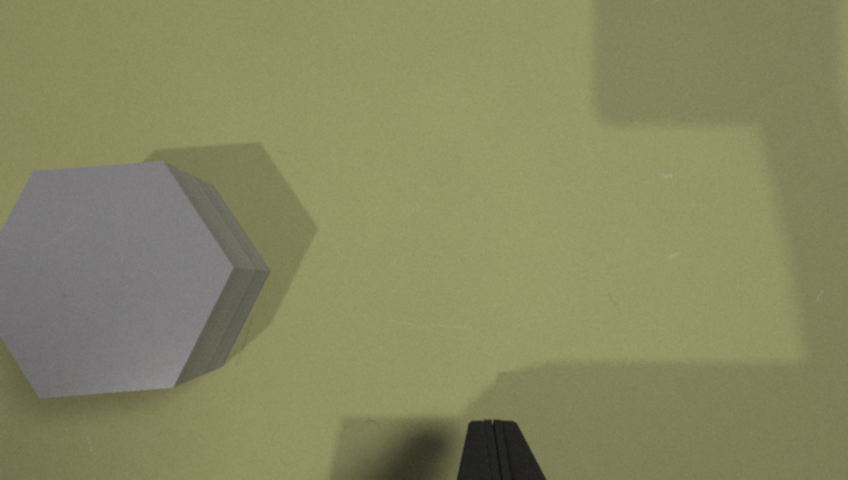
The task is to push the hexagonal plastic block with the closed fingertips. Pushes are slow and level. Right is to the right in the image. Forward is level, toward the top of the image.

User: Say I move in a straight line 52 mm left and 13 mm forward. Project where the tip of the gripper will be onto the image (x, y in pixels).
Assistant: [172, 348]

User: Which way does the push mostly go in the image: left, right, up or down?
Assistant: left

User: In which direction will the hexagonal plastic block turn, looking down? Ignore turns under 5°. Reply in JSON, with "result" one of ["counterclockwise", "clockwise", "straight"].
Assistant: {"result": "clockwise"}

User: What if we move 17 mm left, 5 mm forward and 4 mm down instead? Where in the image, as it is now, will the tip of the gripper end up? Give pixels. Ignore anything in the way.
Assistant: [389, 393]
